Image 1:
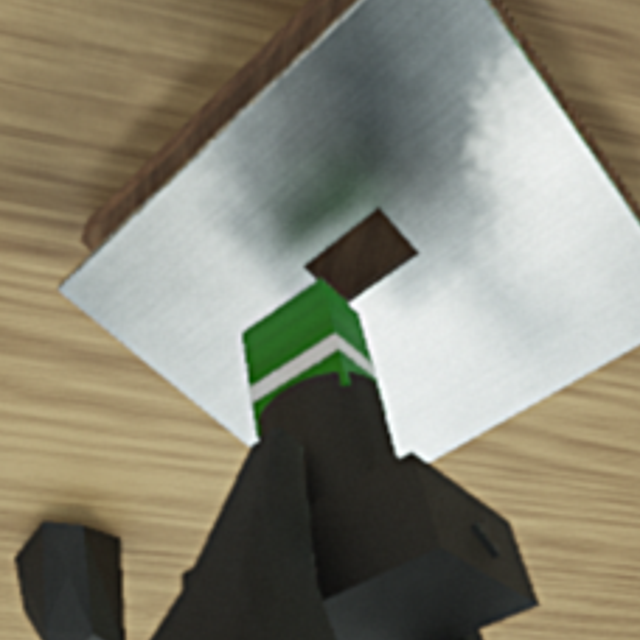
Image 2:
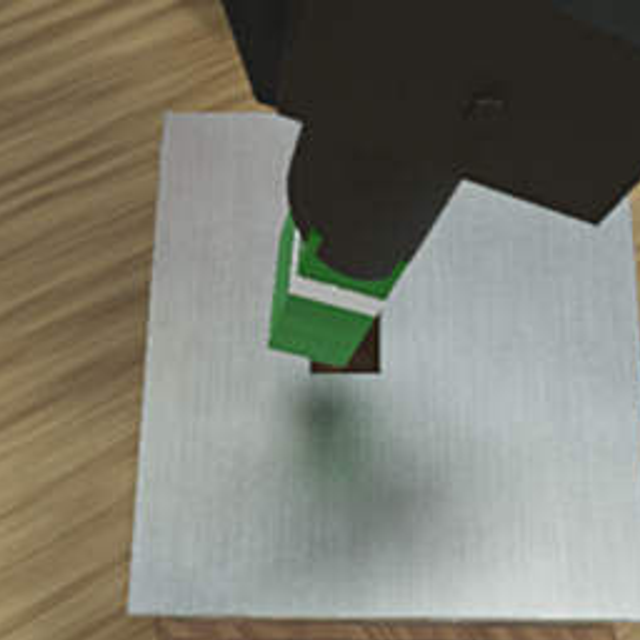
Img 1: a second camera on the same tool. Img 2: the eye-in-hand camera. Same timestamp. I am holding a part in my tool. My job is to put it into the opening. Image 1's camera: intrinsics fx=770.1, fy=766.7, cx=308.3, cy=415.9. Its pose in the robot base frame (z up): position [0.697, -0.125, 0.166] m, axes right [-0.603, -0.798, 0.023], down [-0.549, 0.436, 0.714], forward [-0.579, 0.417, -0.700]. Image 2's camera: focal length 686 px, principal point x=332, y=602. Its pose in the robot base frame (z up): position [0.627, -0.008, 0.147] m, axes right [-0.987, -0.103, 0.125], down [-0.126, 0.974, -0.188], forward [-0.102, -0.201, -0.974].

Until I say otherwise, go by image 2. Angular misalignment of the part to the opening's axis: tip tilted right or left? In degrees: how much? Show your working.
Tip at x=310, y=305
30 mm back along its center line: x=383, y=144
If it were straight, that would be at x=300, y=135
The difference has a component of 83.1 px right
At about 9.08 px/mm, that's 83.1 / 9.08 = 9.2 mm
Its tail end leans asin(9.2 / 30) = 18° that way, so its tip points left
Answer: 18° left
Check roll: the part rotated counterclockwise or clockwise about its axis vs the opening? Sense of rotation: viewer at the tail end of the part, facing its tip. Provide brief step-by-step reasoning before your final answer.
Across its tip, its midline runs from x=273, y=295 to x=345, y=315
Matched to the opening, that would run from x=273, y=297 to x=345, y=312
So it's rolled about 4° clockwise
Answer: Clockwise
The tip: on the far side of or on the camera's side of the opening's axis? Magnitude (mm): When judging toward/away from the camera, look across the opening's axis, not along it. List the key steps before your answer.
Image 2: tip at x=310, y=305, opening at x=345, y=323
Image 1: tip at x=299, y=320, opening at x=360, y=260
Let g be the gap along the axis, d the offset away from image 2's camera, and s the offset to the right in image 2
s ≈ -5.9 mm
In image 2 it looks 2.4 mm out along the axis: 0.55 g + 0.84 d + 0.03 s = 2.4
In image 1 it looks 11.0 mm out along the axis: 0.48 g - 0.59 d + 0.65 s = 11.0
Solving: g = 19.2 mm, d = -9.5 mm
Answer: 9.5 mm to the camera's side
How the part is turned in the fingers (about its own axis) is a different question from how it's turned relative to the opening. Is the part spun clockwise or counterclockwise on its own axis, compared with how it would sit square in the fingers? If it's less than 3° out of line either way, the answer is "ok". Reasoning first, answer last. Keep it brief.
Across its tip, its midline runs from x=273, y=295 to x=345, y=315
Square in the fingers, that would run from x=273, y=298 to x=345, y=312
So it's rolled about 5° clockwise
Answer: Clockwise
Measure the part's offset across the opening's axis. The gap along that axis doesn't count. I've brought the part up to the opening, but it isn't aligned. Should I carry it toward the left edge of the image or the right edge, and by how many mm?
The right edge, 5.9 mm
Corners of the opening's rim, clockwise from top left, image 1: x=302, y=266, x=379, y=206, x=420, y=253, x=343, y=308
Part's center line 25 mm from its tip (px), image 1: x=322, y=427
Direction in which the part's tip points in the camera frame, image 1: [-0.16, -0.79, 0.60]
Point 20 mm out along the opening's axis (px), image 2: x=347, y=246
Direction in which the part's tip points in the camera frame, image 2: [-0.30, 0.19, 0.93]
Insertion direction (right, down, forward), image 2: [0.00, 0.19, 0.98]
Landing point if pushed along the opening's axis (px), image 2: x=313, y=371
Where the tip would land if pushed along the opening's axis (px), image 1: x=306, y=268
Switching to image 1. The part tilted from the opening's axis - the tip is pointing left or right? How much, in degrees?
13° left
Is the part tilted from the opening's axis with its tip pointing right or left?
Left
